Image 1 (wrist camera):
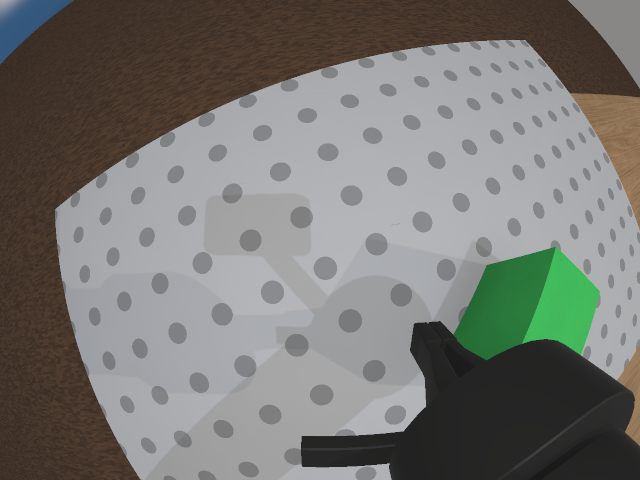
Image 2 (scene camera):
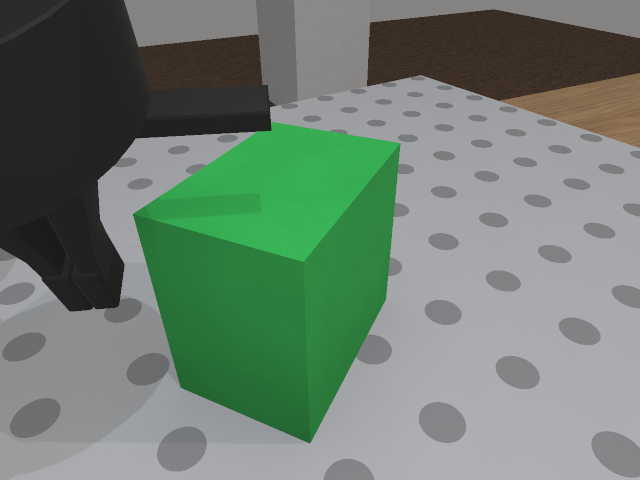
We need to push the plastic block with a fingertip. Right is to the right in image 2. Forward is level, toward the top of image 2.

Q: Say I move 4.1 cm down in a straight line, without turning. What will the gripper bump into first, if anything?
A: The plastic block
